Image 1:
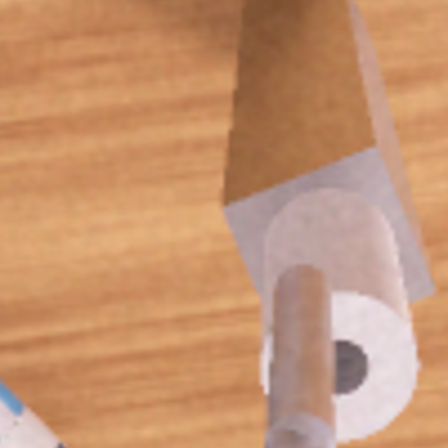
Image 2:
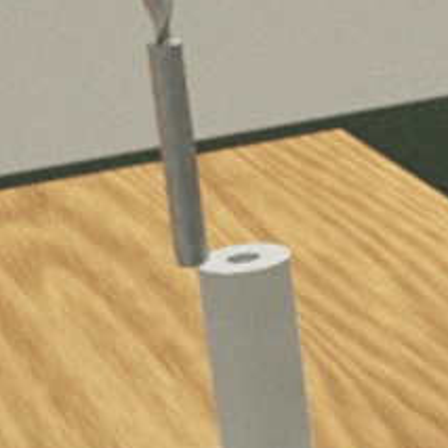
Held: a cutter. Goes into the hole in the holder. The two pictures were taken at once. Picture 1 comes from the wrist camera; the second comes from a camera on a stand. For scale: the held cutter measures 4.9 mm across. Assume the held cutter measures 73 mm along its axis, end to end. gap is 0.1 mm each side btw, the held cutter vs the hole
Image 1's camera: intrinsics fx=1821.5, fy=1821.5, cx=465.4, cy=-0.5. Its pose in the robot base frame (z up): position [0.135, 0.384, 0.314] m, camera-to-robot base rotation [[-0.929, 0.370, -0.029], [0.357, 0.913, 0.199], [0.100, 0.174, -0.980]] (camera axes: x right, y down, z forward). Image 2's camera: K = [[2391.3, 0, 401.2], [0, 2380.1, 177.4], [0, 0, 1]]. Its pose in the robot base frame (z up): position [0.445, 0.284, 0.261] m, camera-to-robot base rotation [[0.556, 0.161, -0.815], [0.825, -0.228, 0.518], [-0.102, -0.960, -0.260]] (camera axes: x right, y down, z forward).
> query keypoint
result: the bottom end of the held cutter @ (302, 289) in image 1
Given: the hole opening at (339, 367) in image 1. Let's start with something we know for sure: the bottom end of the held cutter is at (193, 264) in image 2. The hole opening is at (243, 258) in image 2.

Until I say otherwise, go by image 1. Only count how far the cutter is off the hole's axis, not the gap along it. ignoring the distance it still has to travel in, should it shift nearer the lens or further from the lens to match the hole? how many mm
further from the lens, 7.7 mm
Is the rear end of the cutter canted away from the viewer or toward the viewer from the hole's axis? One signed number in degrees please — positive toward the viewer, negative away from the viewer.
0.1
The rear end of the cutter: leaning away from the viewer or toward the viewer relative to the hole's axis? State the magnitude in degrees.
Toward, 0.1°
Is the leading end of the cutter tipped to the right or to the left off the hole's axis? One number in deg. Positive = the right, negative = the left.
1.0
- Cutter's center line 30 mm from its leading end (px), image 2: (166, 60)
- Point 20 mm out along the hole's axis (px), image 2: (226, 124)
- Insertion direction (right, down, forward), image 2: [0.10, 0.96, 0.26]
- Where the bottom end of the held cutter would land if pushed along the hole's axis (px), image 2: (194, 272)
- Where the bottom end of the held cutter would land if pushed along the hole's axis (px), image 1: (302, 285)
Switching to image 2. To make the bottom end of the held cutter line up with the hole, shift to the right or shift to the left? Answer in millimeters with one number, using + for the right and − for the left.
7.2
